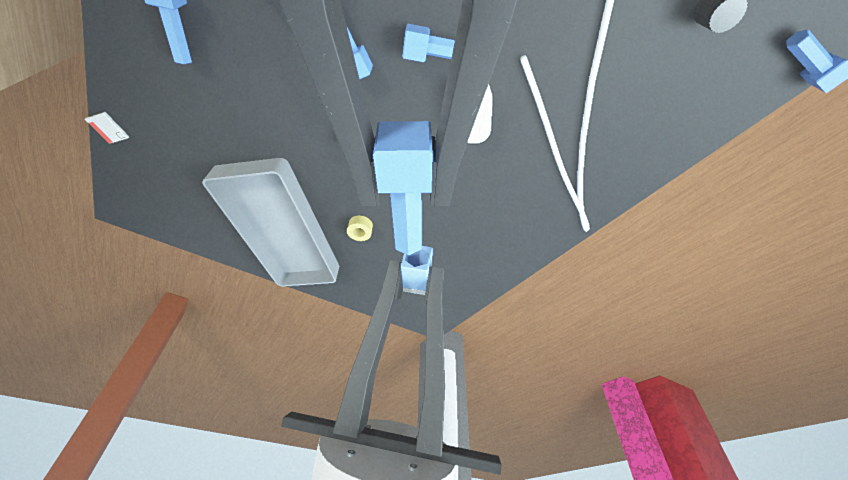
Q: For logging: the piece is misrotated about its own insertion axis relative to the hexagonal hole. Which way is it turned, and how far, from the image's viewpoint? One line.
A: counterclockwise 11.0 degrees
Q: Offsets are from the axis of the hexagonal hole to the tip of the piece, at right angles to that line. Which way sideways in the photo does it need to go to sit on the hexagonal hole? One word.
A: right
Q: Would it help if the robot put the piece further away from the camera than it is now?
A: Yes
